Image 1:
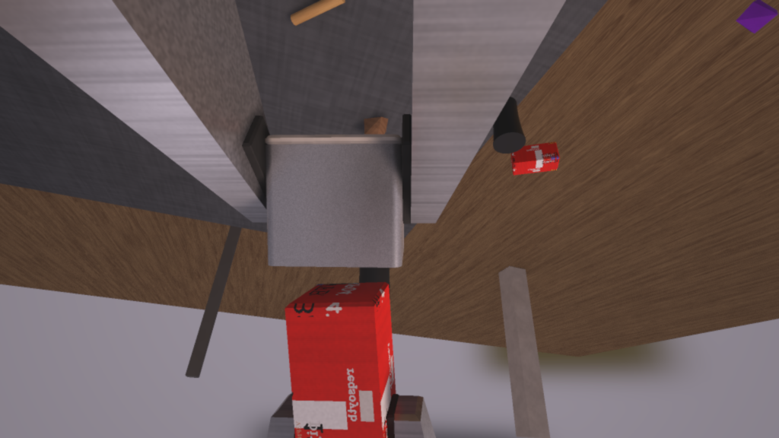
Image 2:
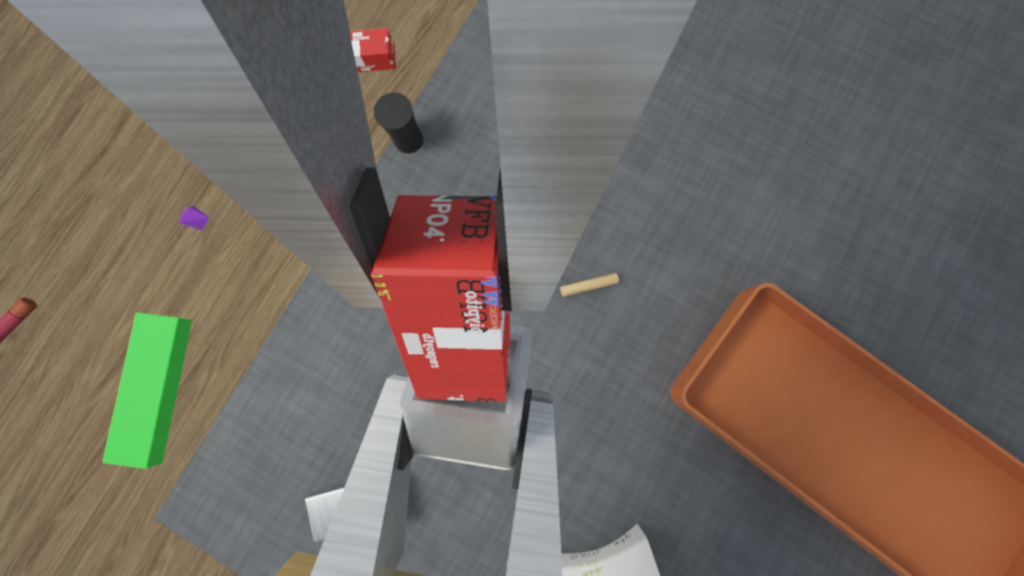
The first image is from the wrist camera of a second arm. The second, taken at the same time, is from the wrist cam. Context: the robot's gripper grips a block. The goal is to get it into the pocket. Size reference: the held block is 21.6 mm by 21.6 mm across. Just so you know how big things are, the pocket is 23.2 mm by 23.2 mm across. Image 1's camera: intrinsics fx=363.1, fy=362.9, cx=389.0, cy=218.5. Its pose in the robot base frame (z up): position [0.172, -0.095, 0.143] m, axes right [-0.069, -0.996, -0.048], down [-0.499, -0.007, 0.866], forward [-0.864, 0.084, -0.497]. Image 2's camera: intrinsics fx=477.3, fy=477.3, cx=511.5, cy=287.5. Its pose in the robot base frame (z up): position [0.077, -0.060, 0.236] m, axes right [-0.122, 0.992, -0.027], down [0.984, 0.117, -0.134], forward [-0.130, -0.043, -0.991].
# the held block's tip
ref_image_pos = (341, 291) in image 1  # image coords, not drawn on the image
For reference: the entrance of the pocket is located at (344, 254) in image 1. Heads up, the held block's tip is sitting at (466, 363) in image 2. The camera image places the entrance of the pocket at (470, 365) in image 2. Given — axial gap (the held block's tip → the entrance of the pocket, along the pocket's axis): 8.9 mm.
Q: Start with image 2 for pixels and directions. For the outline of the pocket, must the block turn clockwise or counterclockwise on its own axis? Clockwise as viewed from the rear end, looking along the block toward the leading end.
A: Clockwise

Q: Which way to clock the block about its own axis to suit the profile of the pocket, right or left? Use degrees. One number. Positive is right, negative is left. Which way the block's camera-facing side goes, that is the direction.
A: -5.5

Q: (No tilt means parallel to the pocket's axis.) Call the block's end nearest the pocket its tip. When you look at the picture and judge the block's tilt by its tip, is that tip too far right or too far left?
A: The tip is too far right.

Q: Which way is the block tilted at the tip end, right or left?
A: Right

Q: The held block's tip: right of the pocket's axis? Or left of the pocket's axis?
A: Left

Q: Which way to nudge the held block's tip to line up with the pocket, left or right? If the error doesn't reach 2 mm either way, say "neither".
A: neither

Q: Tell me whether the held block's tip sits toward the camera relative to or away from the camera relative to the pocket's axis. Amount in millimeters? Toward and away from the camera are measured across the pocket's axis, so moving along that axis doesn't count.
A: Toward, 4.9 mm

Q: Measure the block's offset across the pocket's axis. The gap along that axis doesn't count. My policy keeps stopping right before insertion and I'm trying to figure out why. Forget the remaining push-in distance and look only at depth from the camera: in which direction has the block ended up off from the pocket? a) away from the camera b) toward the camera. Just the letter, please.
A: b

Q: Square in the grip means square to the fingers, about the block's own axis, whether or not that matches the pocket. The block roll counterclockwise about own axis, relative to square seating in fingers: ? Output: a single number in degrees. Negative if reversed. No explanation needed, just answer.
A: 0.0
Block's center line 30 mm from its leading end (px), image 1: (349, 403)
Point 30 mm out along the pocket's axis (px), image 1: (345, 361)
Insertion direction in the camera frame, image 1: [0.00, -1.00, -0.07]
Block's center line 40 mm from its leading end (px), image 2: (446, 252)
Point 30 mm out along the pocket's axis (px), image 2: (468, 294)
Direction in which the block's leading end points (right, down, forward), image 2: [0.03, 0.65, 0.76]
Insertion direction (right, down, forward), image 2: [-0.05, 0.66, 0.75]
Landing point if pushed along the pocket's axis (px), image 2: (467, 381)
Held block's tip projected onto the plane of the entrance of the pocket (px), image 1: (341, 258)

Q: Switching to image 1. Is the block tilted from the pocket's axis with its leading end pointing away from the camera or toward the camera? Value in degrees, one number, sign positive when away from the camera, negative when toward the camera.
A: +2.1

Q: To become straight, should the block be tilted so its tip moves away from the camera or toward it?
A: It should be tilted so its tip moves toward the camera.
